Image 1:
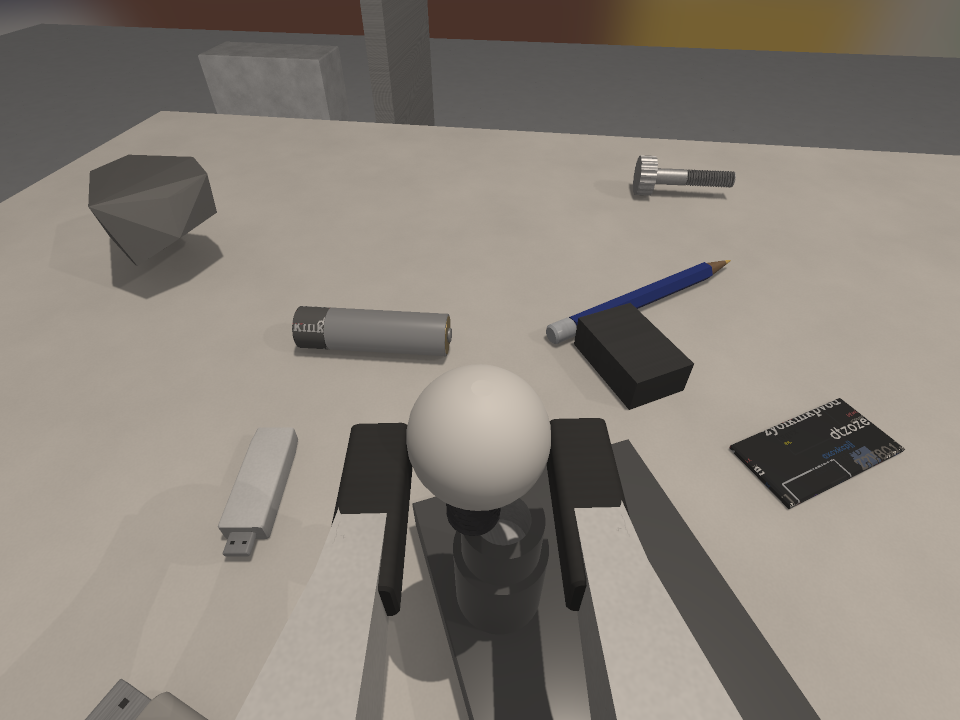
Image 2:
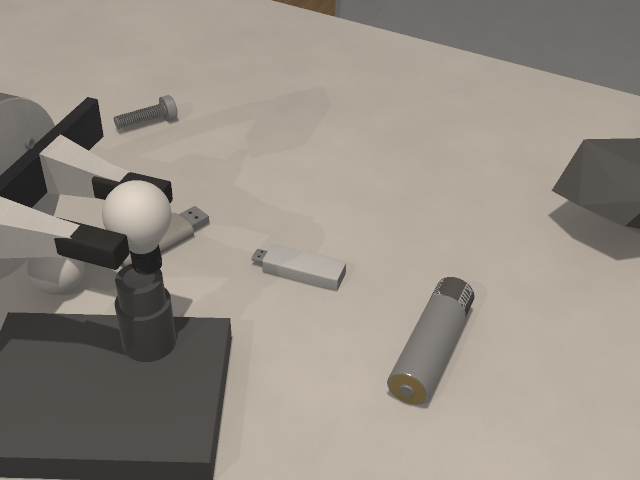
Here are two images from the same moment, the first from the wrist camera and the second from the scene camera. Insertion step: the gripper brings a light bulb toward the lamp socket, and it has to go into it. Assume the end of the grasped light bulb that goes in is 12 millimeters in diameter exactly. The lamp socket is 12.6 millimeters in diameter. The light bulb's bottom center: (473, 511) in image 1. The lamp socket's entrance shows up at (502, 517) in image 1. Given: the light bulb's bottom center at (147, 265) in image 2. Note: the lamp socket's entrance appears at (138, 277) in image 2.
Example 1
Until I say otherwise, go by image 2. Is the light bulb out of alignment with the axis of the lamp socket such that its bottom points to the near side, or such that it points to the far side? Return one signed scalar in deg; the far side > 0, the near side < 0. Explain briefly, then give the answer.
Bottom at (147, 265)
30 mm back along its center line: (135, 208)
If it were straight, that would be at (138, 206)
The difference has a component of 1.4 px to the near side
At about 1.61 px/mm, that's 1.4 / 1.61 = 0.9 mm
Its top leans asin(0.9 / 30) = 2° that way, so its bottom points to the far side
Answer: 2
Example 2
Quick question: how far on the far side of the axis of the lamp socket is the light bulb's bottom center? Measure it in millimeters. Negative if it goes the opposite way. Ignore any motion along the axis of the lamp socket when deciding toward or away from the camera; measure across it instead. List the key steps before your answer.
Image 2: bottom at (147, 265), lamp socket at (138, 277)
Image 1: bottom at (473, 511), lamp socket at (502, 517)
Let g be the gap along the axis, d the offset away from image 2's camera, and s the offset to the right in image 2
s ≈ 4.3 mm
In image 2 it looks 4.3 mm out along the axis: 0.74 g + 0.67 d - 0.01 s = 4.3
In image 1 it looks 0.8 mm out along the axis: 0.49 g - 0.56 d + 0.67 s = 0.8
Solving: g = 1.4 mm, d = 4.9 mm
Answer: 4.9
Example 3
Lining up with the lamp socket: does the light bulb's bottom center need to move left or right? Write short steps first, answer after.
Bottom at (147, 265), lamp socket at (138, 277)
Gap along the axis ≈ 1.4 mm
Pushed straight in, it lands at (148, 267)
Its miss has a component of 10.9 px right
Scale that way ≈ 2.55 px/mm
Offset = 10.9 / 2.55 = 4.3 mm
Answer: left
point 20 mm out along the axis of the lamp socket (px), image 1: (505, 464)
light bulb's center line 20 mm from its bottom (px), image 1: (477, 458)
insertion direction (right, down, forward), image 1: [0.00, 0.72, 0.69]
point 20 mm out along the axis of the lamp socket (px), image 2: (132, 239)
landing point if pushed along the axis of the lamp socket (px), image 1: (473, 515)
